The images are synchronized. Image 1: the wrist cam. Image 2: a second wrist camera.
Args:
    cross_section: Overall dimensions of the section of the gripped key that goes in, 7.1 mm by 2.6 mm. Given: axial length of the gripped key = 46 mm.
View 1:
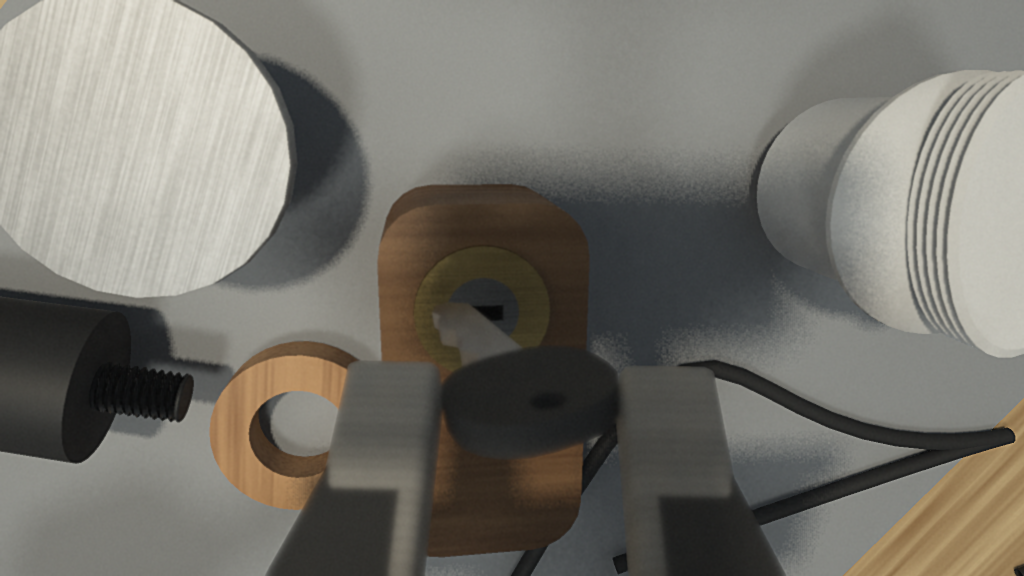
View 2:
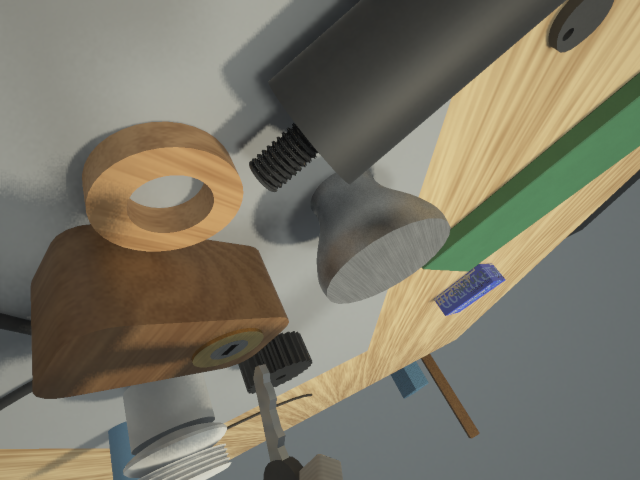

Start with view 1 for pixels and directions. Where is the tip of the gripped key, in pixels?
(442, 311)

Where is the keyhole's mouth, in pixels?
(482, 313)

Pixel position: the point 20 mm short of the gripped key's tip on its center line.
(482, 349)

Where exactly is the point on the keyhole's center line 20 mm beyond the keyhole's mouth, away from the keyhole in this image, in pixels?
(496, 352)

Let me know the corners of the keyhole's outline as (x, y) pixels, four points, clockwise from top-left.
(461, 306), (503, 304), (503, 320), (462, 322)

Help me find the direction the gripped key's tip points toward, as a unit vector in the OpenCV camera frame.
[-0.36, -0.22, 0.91]

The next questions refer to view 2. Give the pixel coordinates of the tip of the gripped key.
(260, 365)

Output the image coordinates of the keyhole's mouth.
(229, 349)

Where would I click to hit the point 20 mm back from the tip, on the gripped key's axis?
(274, 432)

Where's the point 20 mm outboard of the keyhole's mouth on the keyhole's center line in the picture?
(248, 408)

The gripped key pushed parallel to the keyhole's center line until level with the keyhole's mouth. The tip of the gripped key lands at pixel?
(250, 337)

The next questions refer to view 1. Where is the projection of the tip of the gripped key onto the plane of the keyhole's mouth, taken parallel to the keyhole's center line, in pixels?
(440, 294)

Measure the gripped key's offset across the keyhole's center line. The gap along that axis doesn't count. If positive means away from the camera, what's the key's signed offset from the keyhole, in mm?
-5.2 mm

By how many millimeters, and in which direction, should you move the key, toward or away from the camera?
5.2 mm away from the camera

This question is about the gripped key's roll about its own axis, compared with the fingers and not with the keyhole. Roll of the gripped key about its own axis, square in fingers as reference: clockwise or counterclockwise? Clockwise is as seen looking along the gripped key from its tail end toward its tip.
Counterclockwise

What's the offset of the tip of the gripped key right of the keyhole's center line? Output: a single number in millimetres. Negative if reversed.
-6.5

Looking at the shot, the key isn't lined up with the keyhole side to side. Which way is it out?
Left

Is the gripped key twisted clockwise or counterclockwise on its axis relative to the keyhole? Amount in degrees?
8.1 degrees counterclockwise

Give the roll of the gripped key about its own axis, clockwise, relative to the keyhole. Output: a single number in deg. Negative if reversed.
-8.1

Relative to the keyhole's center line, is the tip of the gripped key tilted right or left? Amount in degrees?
12.8 degrees left
